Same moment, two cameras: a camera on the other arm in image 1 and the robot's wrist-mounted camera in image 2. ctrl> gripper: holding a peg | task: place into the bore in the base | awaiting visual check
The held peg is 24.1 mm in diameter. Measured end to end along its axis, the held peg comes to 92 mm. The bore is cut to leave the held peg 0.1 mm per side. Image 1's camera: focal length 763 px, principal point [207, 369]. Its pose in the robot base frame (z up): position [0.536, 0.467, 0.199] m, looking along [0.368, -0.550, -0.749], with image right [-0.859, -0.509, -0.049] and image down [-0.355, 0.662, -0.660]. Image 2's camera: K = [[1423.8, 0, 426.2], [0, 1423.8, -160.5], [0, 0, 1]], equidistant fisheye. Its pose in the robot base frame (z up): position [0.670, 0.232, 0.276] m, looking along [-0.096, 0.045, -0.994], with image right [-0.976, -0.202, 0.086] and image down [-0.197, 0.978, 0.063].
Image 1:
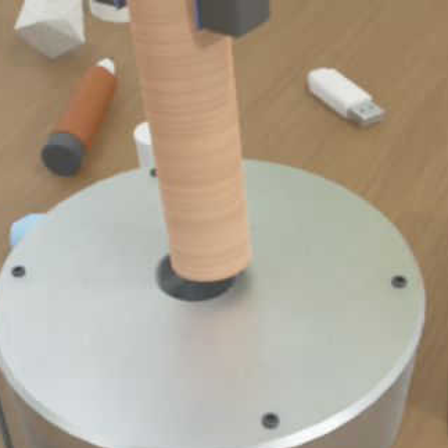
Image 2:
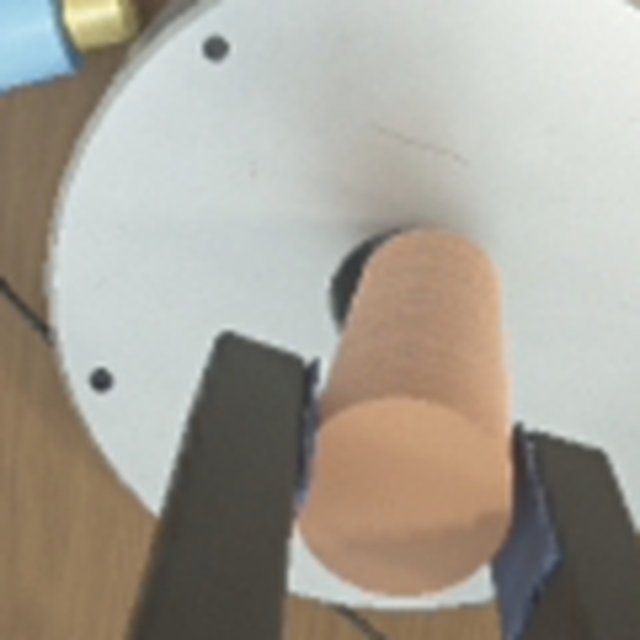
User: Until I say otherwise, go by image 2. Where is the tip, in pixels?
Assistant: [429, 295]
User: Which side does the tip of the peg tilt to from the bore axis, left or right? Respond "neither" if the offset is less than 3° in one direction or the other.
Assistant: right
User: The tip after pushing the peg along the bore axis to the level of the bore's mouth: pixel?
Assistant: [427, 286]
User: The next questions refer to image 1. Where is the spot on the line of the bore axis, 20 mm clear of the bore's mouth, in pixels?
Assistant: [192, 219]
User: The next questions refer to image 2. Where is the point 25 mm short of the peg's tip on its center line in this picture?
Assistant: [424, 335]
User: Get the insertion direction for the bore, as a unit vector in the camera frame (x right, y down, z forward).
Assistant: [-0.09, -0.06, 0.99]
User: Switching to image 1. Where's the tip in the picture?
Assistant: [211, 259]
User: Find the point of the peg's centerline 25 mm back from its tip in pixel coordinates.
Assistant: [201, 182]
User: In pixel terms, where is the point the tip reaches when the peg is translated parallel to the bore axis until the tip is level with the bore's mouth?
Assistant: [212, 269]
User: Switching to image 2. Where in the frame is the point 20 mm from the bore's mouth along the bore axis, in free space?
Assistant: [412, 345]
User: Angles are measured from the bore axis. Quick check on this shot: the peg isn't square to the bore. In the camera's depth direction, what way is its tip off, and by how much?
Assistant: Away from the camera, 8.9°
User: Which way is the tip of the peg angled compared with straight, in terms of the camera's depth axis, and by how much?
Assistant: Away from the camera, 8.9°
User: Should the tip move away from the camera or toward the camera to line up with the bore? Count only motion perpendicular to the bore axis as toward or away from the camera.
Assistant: away
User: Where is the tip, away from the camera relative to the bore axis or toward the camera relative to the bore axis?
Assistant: toward
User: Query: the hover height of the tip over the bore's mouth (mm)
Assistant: 4 mm
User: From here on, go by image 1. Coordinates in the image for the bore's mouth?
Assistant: [196, 272]
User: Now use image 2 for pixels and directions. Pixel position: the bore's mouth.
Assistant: [403, 299]
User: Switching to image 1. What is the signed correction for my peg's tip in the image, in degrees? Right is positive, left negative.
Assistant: -3.6°
